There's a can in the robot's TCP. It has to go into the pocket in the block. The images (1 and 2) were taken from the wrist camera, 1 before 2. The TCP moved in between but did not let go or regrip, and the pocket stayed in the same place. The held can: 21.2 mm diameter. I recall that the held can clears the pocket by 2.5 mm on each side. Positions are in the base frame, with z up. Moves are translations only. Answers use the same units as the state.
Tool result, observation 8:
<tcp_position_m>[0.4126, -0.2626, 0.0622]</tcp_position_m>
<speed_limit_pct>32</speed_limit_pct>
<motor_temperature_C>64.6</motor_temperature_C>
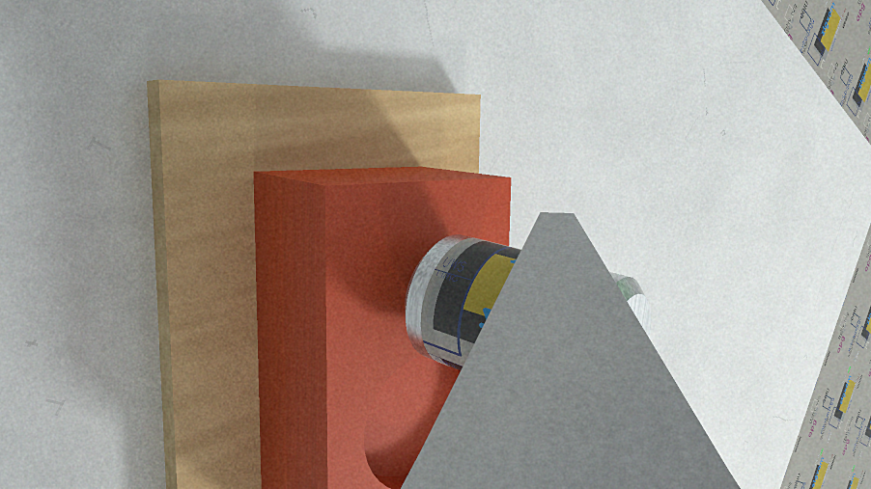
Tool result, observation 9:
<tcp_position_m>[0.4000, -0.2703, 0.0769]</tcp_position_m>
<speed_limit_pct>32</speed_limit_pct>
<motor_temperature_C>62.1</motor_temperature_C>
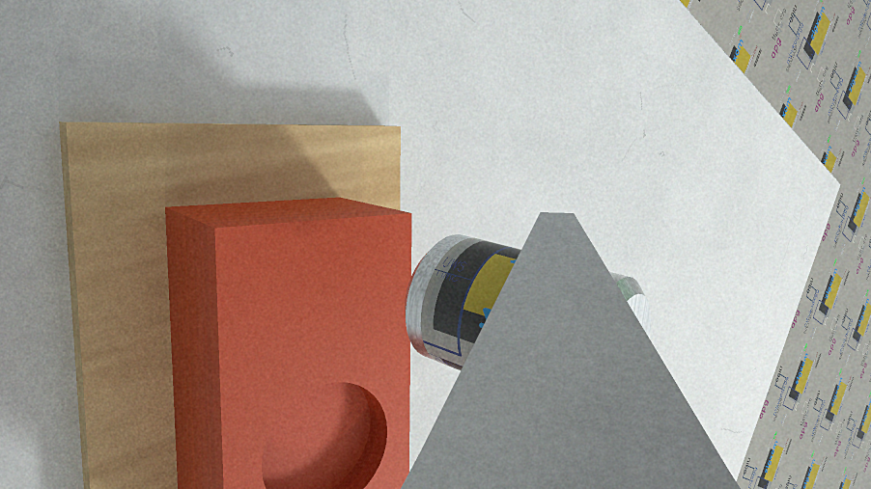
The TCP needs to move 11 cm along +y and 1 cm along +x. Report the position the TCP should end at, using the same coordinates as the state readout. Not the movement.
[0.4100, -0.1603, 0.0769]

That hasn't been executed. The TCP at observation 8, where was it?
[0.4126, -0.2626, 0.0622]
